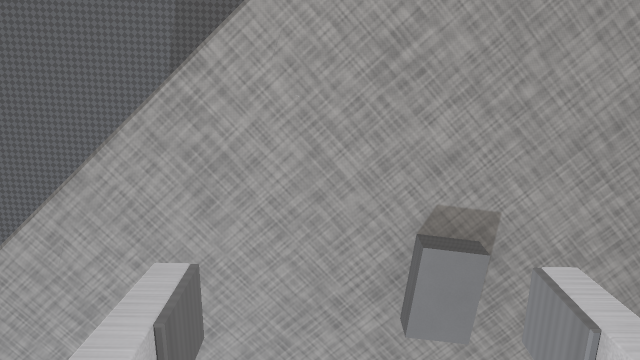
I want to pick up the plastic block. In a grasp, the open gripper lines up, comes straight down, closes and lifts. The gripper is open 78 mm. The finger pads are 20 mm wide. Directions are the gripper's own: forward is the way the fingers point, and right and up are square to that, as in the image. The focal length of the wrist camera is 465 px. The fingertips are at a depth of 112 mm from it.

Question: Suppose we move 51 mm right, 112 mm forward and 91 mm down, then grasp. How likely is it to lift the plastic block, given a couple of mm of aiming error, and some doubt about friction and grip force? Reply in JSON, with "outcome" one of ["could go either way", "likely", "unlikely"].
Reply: {"outcome": "could go either way"}
